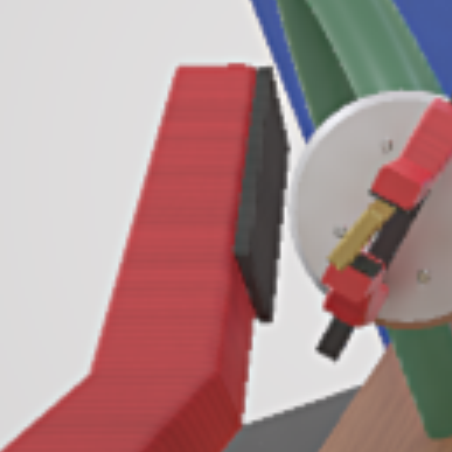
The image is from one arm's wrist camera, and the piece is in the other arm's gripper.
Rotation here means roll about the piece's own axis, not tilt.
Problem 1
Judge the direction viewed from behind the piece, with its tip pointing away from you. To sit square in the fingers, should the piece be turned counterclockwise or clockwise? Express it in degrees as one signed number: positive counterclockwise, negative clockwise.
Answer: -11
